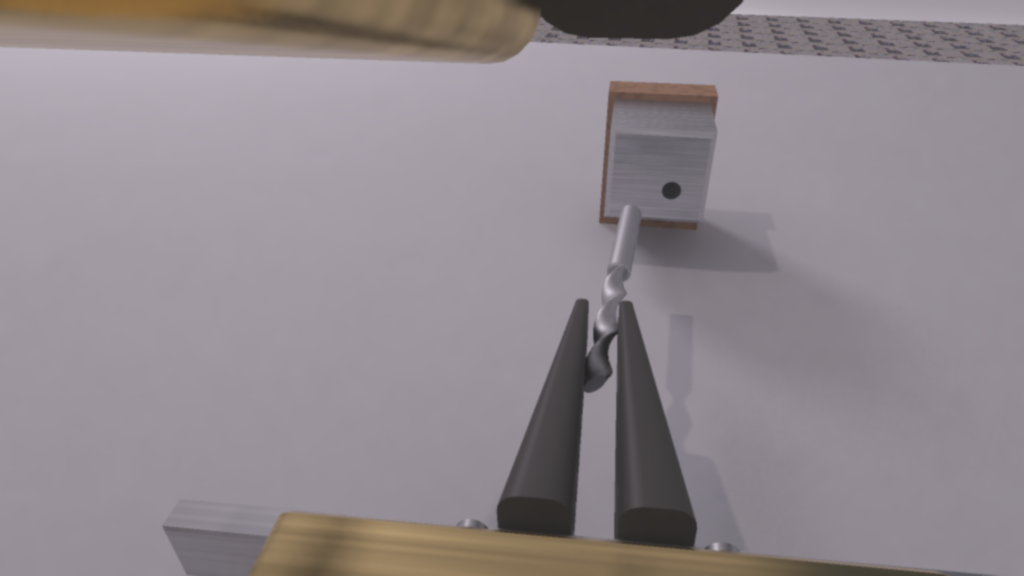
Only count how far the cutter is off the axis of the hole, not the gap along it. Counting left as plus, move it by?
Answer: -12.9 mm

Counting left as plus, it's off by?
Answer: 12.9 mm

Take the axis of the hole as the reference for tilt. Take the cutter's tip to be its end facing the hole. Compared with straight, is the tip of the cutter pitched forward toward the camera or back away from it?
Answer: The tip is pitched back away from the camera.

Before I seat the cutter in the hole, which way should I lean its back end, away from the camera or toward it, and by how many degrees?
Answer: Away from the camera, by 1.5 degrees.

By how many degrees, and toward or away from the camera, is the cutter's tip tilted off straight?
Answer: 1.5 degrees, away from the camera.

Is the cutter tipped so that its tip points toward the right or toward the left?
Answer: Its tip points toward the right.

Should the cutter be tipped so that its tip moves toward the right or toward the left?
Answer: Its tip should move toward the left.

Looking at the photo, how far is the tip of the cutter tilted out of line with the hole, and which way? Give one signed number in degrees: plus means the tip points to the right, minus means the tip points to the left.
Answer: 3.9°

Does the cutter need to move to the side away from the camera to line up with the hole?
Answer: Yes

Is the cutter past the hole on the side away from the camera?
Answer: No
